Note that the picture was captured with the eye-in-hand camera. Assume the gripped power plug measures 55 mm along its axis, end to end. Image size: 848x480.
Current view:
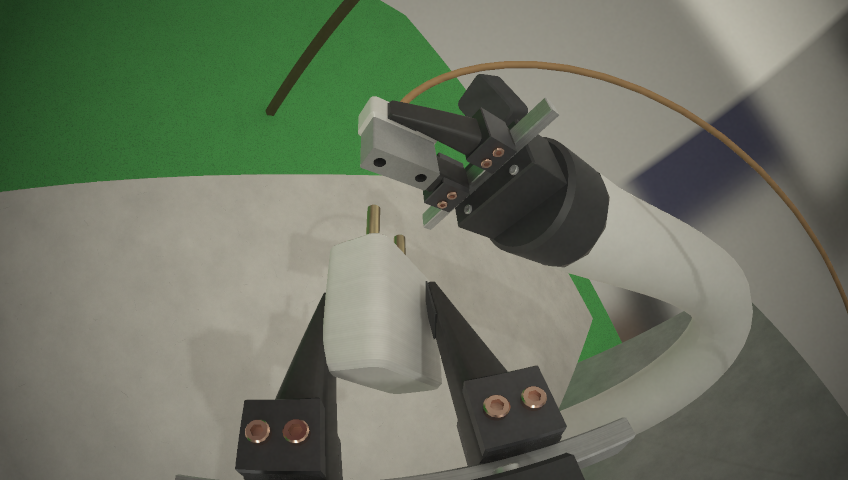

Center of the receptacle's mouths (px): [400, 170]
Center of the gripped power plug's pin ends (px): [387, 223]
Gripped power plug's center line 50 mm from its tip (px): [387, 365]
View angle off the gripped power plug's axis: 52°
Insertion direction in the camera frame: [-0.11, -0.83, 0.54]
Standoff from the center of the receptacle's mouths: 24 mm
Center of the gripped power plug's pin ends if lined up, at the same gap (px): [405, 220]
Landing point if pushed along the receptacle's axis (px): [385, 173]
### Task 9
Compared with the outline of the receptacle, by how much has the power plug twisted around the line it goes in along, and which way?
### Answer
Clockwise, 32°.
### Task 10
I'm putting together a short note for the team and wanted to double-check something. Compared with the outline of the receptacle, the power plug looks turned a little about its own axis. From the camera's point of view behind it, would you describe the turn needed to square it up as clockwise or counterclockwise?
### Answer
Counterclockwise
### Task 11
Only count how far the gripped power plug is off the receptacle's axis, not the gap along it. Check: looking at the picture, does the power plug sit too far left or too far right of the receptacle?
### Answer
Too far left
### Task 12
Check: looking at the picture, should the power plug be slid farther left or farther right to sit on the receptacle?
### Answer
Farther right
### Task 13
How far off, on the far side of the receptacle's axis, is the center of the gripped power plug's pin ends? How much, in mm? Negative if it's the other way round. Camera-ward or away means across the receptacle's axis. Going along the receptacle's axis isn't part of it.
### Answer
1
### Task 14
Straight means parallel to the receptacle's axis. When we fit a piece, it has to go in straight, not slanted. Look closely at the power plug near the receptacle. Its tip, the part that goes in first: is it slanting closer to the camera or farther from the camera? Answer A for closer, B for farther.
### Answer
B
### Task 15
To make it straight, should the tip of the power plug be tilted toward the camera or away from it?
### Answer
The tip should be tilted 2° toward the camera.
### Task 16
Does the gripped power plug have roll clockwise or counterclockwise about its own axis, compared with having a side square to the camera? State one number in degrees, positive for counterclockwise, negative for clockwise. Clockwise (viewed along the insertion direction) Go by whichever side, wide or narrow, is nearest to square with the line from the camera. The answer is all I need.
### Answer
29
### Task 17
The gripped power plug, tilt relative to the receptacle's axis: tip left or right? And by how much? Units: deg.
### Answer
Right, 3°
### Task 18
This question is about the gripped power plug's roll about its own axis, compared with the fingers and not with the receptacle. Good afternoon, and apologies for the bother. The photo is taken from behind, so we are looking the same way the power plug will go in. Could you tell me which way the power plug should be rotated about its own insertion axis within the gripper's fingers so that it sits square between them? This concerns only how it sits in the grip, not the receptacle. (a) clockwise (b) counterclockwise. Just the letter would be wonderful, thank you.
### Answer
a
